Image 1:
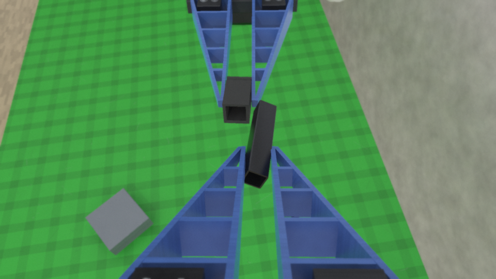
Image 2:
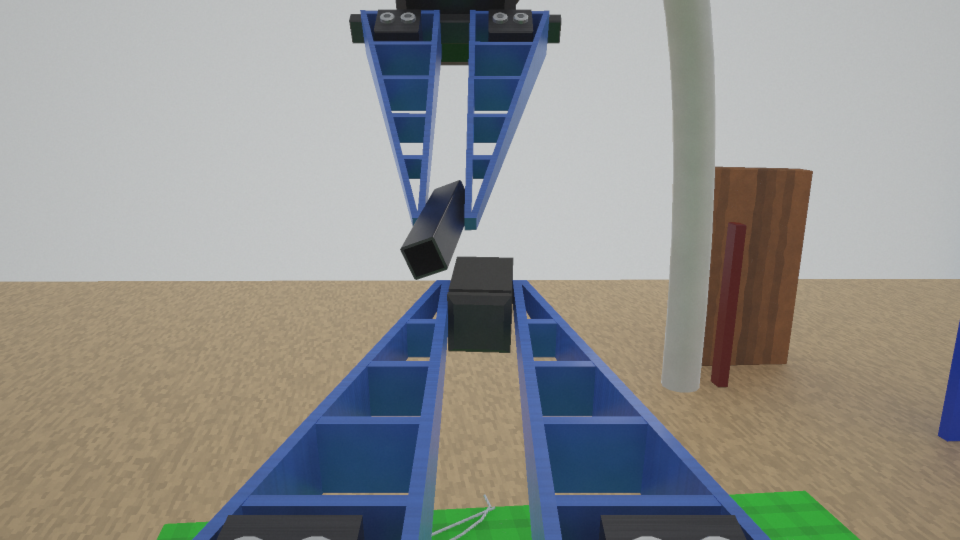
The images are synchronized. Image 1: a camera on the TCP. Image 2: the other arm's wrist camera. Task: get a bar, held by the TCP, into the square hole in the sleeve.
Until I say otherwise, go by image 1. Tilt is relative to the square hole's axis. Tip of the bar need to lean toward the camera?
Yes

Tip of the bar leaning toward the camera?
No

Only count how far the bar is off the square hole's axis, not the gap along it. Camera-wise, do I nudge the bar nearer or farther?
farther

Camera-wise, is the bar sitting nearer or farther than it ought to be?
nearer

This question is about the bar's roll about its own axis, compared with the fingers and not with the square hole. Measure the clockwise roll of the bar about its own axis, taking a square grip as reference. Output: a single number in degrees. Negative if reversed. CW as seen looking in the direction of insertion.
22.7

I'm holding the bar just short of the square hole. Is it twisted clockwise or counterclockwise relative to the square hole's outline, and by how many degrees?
Clockwise, 22.4 degrees.
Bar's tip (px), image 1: (265, 109)
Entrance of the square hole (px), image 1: (236, 114)
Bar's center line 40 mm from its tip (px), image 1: (256, 164)
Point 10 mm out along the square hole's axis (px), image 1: (234, 127)
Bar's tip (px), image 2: (424, 258)
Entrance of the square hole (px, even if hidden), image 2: (485, 282)
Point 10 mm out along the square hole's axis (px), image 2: (487, 268)
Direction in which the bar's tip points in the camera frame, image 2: [-0.12, 0.42, -0.90]
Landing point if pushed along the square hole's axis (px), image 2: (423, 260)
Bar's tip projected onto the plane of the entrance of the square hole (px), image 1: (265, 107)

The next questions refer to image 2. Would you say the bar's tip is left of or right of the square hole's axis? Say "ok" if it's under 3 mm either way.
Left

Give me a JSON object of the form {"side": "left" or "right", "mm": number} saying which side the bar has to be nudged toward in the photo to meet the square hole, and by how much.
{"side": "right", "mm": 17}
